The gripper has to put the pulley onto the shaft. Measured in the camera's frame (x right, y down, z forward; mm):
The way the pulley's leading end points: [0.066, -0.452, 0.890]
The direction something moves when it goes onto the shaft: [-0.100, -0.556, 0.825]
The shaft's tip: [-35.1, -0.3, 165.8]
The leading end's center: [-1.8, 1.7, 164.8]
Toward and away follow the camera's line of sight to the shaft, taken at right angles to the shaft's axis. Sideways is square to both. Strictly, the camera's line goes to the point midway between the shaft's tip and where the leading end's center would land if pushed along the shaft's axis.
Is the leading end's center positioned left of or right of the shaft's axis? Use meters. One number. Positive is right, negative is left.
0.0330
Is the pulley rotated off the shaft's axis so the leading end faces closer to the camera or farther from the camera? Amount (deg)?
7 deg farther
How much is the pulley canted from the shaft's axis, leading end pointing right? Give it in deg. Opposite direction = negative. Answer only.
10
